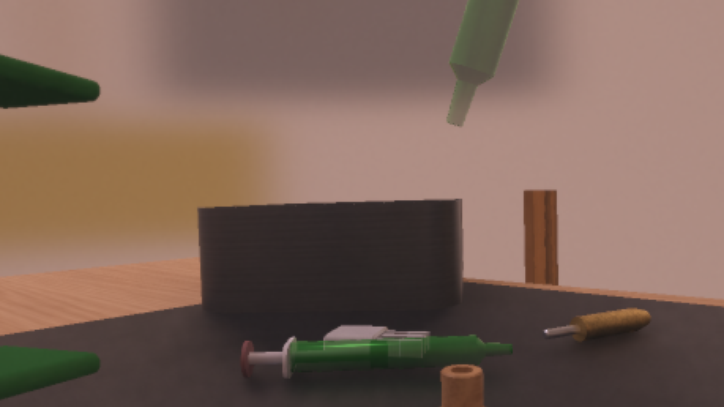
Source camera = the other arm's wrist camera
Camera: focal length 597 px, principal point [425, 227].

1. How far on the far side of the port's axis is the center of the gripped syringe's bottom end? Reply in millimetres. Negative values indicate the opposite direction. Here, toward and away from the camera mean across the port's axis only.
-5
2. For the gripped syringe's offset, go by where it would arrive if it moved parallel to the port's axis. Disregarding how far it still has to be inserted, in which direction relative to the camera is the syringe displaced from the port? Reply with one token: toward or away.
toward
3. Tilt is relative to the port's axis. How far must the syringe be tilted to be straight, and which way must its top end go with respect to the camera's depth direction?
9 degrees, top end away from the camera
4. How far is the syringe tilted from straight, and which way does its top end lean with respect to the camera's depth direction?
9 degrees, top end toward the camera
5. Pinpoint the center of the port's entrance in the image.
[461, 369]
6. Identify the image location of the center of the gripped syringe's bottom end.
[454, 124]
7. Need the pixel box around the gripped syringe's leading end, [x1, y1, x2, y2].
[446, 121, 462, 127]
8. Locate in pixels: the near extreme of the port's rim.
[462, 373]
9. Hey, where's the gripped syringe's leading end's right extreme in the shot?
[462, 127]
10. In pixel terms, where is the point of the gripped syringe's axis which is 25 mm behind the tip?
[488, 15]
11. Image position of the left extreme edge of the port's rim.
[450, 370]
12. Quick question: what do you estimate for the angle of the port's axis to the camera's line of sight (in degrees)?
74°
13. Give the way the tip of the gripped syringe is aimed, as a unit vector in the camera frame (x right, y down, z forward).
[-0.30, 0.93, 0.21]
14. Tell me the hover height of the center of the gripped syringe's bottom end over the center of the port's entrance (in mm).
59 mm
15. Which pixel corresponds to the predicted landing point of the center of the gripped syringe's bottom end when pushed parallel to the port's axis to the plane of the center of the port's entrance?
[460, 376]
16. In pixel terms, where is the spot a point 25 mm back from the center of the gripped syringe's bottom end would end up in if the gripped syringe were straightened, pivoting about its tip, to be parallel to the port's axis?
[451, 14]
